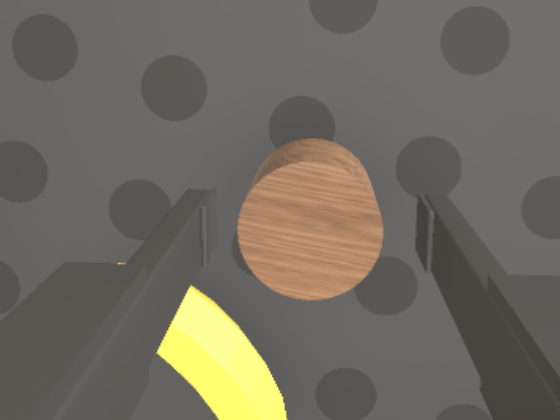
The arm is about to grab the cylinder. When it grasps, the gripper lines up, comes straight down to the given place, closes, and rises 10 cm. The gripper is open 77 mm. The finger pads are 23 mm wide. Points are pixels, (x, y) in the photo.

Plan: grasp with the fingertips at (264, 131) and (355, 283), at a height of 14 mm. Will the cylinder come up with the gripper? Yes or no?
Yes
